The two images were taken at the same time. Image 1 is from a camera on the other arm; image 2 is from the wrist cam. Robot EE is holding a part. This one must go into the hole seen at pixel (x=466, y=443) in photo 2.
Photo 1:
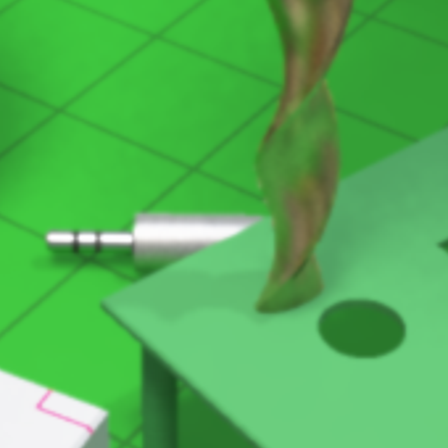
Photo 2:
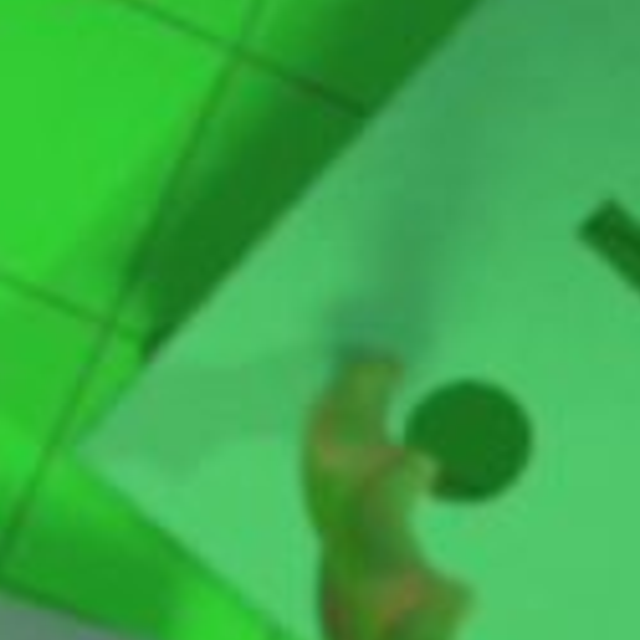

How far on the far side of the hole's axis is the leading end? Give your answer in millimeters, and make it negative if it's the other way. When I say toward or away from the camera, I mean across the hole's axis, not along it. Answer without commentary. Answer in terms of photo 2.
-6.7
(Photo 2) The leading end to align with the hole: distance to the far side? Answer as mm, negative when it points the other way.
6.7
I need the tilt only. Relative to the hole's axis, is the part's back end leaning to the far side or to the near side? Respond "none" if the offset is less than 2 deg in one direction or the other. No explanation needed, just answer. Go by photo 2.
none
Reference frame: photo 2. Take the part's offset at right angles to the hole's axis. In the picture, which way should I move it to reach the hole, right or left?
right
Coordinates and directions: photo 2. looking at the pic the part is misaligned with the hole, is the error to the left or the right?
to the left
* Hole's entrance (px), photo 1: (361, 328)
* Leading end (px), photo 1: (289, 296)
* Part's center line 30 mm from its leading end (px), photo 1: (301, 104)
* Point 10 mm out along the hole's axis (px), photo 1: (368, 267)
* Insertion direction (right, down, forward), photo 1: [0.00, 0.73, 0.68]
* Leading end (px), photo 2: (352, 397)
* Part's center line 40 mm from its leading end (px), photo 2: (387, 568)
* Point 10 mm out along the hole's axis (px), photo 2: (480, 481)
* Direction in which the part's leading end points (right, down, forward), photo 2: [-0.01, -0.37, 0.93]
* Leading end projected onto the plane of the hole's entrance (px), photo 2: (352, 396)
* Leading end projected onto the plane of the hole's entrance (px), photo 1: (289, 297)
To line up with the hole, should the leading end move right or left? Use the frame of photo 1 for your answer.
Right
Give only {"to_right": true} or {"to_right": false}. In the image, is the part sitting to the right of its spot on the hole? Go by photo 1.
{"to_right": false}
